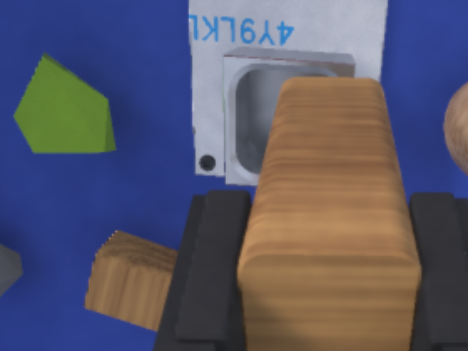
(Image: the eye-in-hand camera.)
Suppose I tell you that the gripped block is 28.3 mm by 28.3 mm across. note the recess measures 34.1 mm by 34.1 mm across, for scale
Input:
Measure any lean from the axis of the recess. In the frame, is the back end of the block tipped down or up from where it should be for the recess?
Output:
down
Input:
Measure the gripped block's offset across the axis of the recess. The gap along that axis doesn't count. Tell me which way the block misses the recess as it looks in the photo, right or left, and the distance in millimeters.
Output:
Right, 15 millimeters
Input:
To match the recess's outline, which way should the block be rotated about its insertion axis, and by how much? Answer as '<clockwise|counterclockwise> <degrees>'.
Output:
clockwise 3.1
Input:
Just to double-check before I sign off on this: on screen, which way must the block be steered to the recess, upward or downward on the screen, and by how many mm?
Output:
Downward, 5 mm
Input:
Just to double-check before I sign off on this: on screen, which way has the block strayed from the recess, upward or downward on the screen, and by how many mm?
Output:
Upward, 5 mm
